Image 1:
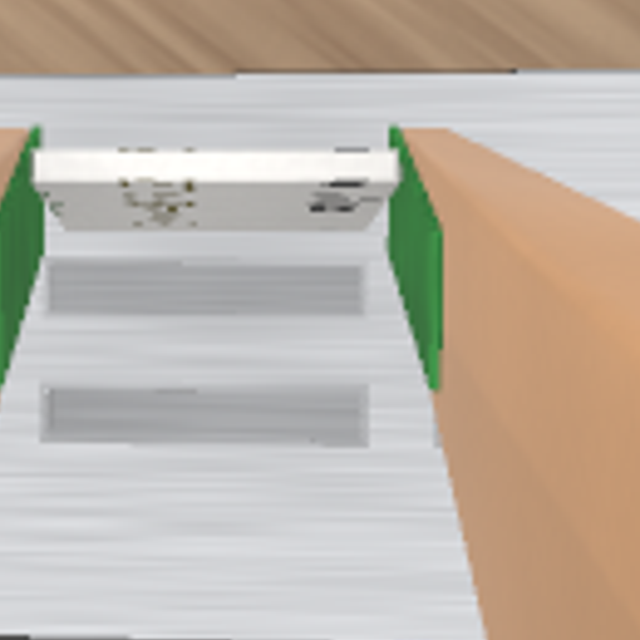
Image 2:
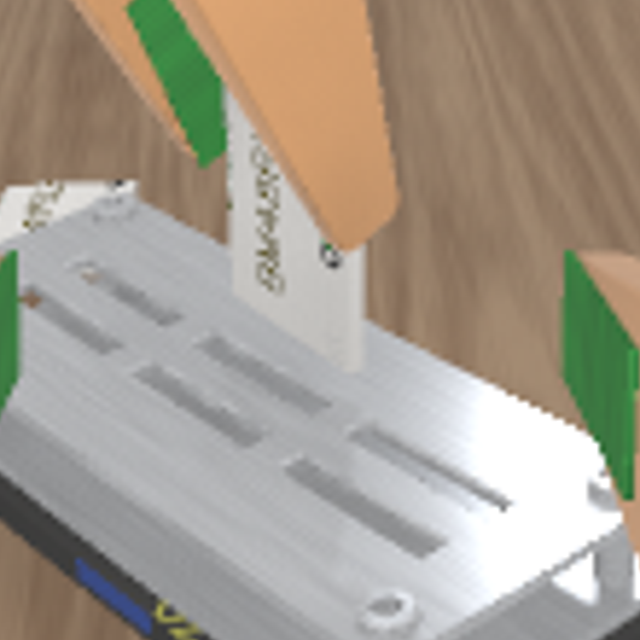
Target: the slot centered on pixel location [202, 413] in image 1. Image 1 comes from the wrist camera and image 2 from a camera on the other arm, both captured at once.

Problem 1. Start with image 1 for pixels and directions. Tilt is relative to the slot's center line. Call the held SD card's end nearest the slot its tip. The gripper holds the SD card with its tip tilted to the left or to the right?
The tip is tilted to the left.
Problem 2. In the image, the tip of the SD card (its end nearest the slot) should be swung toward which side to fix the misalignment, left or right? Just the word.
right
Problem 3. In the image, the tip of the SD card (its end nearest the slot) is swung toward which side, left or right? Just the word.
left
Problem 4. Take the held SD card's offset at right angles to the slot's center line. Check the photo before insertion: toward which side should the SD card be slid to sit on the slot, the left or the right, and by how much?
The left, 1.6 mm
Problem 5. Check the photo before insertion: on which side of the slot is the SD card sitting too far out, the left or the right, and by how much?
The right, 1.6 mm
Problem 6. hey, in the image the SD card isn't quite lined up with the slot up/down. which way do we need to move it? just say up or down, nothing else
down
